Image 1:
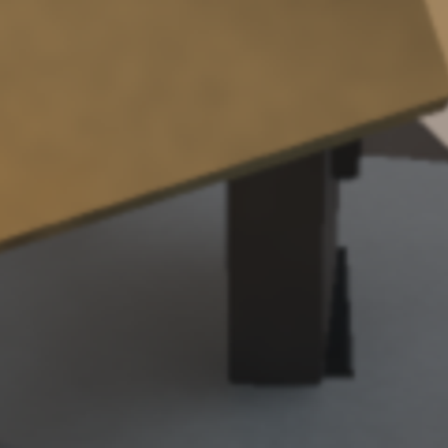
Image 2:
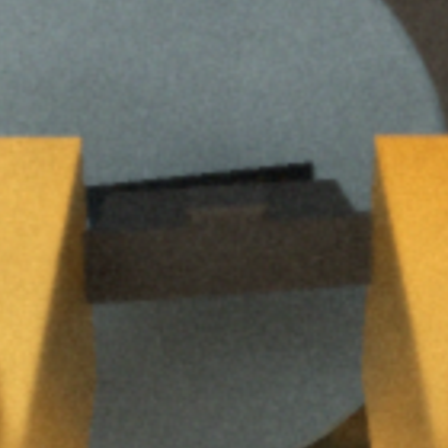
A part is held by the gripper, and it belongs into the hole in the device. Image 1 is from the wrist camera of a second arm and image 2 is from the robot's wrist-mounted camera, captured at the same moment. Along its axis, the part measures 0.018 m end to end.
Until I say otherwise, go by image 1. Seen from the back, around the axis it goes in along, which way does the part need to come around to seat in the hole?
Counterclockwise
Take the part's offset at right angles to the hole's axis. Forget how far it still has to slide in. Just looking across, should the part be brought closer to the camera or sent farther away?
farther away
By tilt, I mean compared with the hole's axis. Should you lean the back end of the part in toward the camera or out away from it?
away
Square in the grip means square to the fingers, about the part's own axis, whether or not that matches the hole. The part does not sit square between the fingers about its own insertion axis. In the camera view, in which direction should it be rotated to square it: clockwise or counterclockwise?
Clockwise
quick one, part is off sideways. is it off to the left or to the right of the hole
to the left
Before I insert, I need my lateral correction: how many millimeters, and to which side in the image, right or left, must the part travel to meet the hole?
0.9 mm, right
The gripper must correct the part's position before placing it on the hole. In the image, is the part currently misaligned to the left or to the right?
To the left
